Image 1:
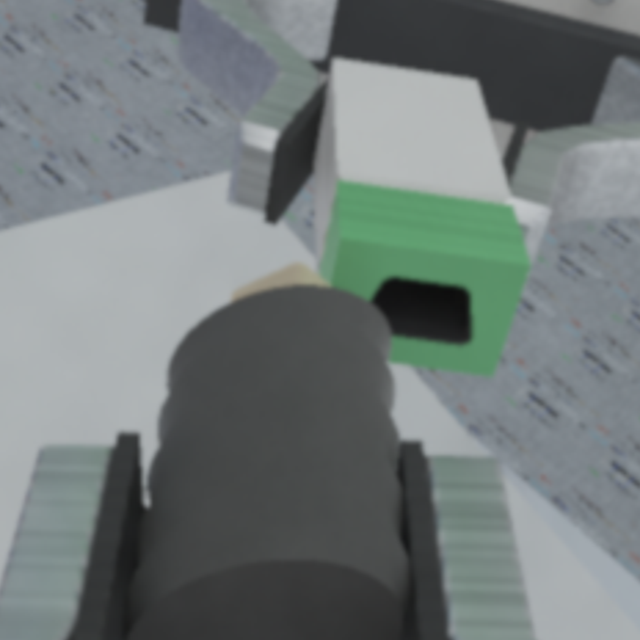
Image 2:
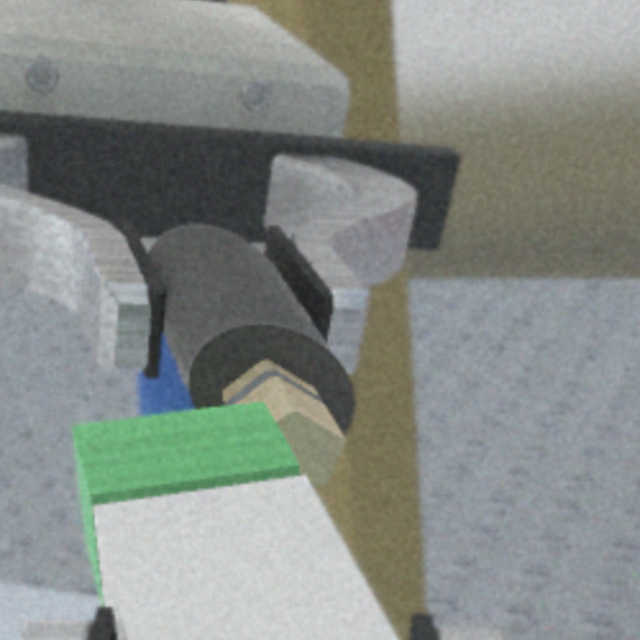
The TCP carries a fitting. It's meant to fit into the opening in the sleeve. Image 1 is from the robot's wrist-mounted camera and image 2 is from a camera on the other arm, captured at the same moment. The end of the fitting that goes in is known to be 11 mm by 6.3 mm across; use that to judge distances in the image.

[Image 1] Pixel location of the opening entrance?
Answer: (420, 310)
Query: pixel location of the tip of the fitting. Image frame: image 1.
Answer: (280, 299)
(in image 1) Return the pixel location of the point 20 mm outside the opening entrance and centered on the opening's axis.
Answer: (439, 447)
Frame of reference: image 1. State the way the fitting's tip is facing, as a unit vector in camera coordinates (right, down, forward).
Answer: [0.04, -0.59, 0.81]
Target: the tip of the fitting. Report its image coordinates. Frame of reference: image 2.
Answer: (302, 447)
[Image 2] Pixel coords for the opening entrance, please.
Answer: (173, 473)
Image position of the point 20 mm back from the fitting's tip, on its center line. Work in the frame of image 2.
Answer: (253, 357)
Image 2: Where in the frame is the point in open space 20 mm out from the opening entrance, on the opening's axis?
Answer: (136, 378)
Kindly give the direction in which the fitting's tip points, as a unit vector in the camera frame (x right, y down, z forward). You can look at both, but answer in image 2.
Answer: [0.28, 0.61, -0.74]
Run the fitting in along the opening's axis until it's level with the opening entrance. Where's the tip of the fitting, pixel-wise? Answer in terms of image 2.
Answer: (306, 454)
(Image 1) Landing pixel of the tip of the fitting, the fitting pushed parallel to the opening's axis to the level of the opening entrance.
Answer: (281, 290)
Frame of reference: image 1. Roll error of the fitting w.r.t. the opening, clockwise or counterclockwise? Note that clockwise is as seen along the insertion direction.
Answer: counterclockwise
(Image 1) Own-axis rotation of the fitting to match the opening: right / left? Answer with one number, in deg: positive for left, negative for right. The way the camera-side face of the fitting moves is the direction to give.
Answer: -38
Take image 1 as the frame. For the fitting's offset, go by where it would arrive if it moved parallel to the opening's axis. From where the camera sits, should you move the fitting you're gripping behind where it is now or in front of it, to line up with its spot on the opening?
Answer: Behind
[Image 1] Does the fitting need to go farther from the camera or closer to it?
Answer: Farther from the camera, by 3.2 mm.
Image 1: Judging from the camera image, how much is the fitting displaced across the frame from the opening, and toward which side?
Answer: 13.3 mm toward the left
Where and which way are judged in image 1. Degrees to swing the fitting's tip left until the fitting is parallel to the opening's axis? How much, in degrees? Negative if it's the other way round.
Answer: 0
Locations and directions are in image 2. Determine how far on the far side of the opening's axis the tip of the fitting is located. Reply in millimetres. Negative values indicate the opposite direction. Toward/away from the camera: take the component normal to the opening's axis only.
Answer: 4.9
